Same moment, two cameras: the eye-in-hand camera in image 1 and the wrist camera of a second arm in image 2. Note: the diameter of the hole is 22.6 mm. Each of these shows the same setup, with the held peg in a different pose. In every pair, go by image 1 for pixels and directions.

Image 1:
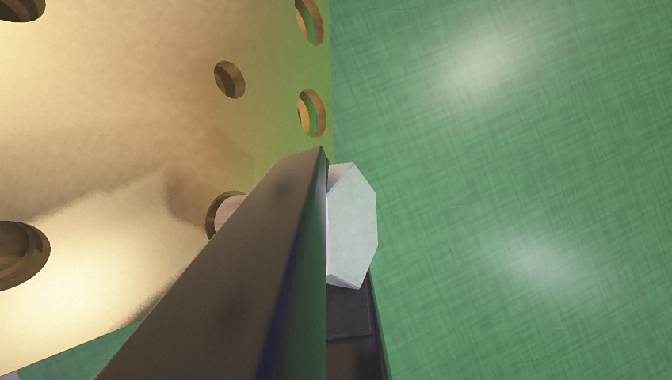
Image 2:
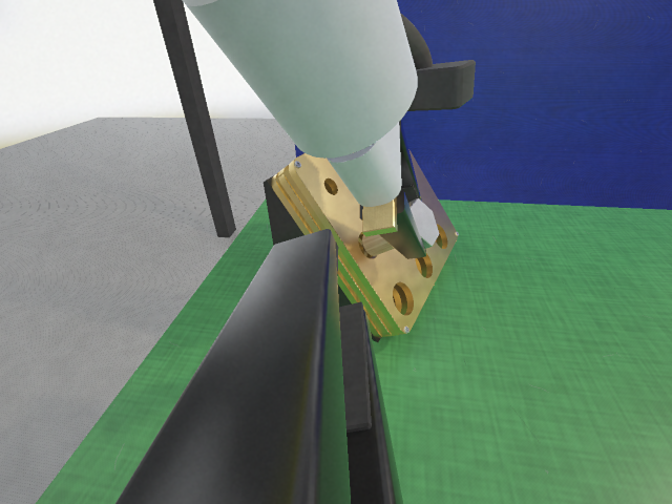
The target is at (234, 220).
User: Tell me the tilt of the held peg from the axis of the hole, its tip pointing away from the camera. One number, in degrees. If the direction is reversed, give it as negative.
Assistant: 0
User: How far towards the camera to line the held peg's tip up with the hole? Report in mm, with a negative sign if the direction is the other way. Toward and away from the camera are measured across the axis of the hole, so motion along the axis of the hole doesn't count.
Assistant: 0.0
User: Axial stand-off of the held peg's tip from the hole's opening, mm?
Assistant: 2.6 mm

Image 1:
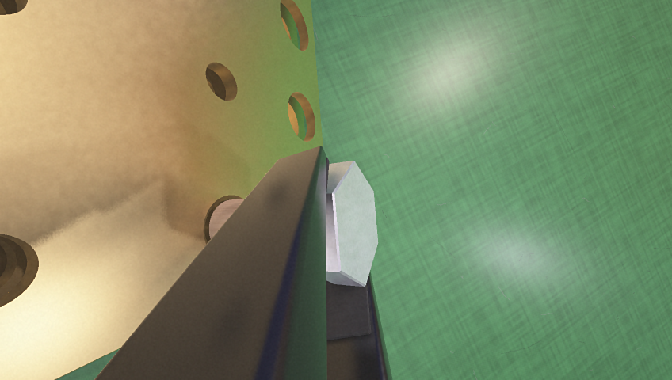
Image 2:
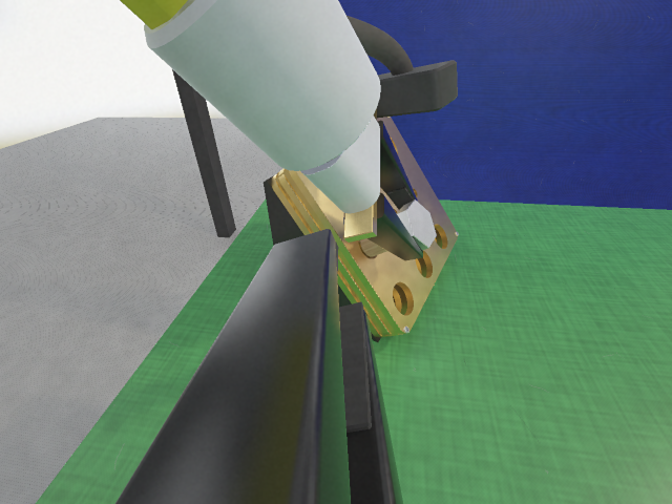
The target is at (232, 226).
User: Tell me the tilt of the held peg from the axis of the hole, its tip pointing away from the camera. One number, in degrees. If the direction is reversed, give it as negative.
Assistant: 0
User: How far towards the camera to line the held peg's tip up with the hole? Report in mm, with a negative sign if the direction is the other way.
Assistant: 0.0
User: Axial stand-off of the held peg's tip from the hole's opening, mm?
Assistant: 0.2 mm

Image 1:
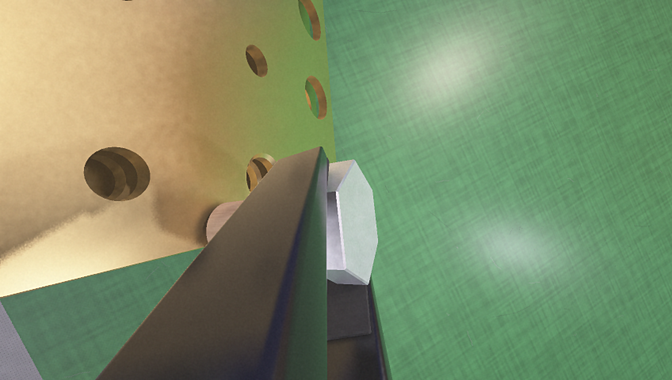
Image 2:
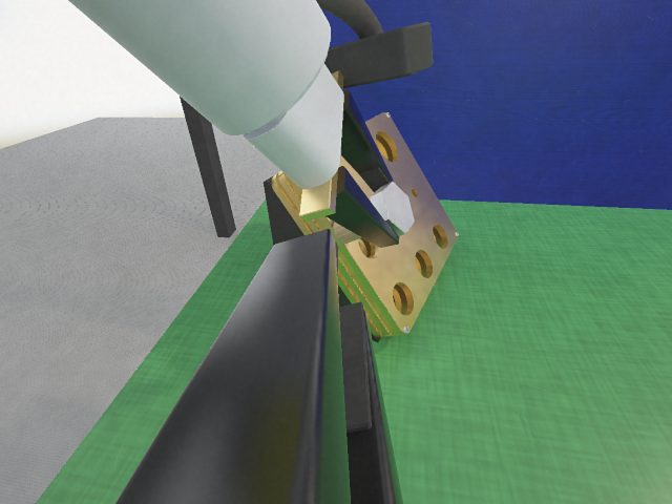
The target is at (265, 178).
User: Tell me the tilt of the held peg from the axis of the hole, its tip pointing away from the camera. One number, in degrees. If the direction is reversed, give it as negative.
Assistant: -3
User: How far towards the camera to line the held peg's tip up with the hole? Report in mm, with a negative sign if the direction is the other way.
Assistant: -26.6
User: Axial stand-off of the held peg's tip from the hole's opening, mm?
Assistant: 2.6 mm

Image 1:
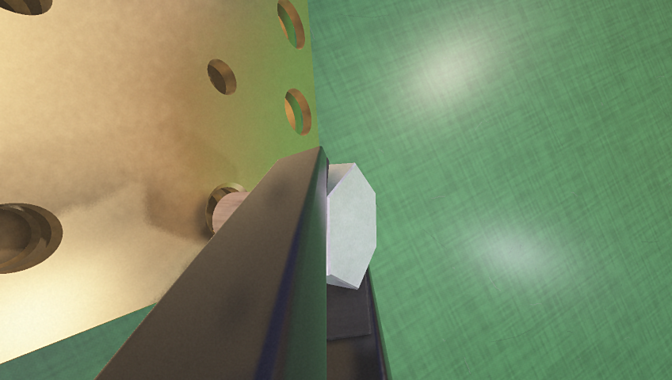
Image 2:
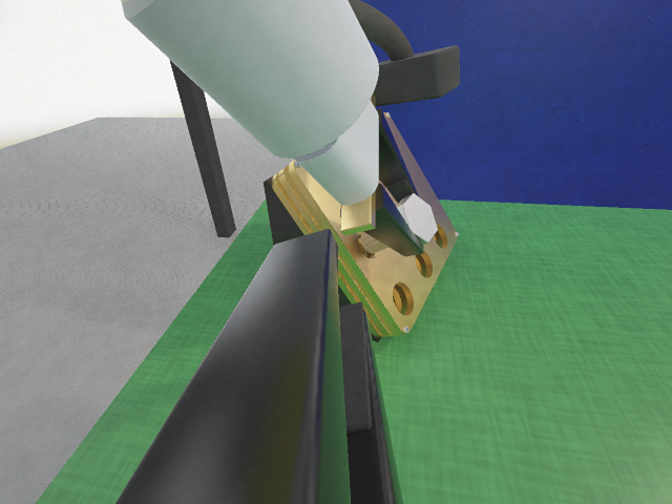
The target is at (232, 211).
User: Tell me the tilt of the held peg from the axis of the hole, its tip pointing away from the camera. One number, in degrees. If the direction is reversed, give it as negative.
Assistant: 3
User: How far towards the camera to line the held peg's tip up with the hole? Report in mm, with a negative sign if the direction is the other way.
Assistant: -3.1
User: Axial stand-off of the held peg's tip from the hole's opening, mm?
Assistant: 5.9 mm

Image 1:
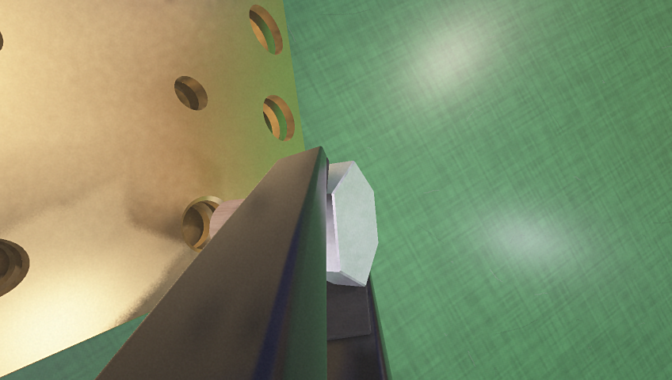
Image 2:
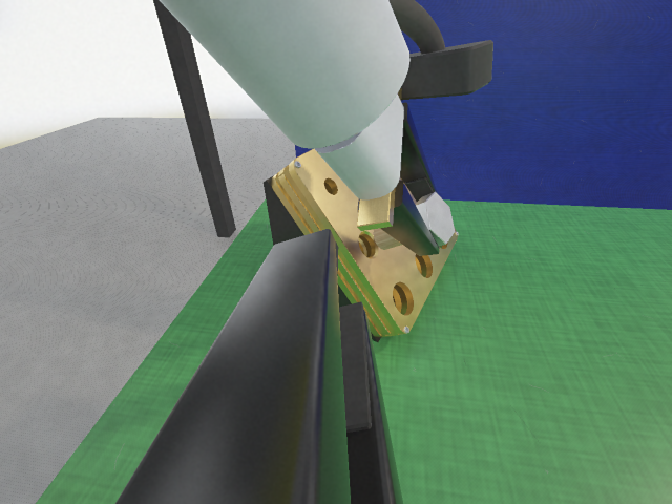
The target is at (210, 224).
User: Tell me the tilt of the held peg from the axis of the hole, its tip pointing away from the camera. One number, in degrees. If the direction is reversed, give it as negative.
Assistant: -3
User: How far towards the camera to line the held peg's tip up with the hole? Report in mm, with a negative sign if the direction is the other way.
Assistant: -2.3
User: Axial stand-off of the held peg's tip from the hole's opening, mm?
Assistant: 18.4 mm
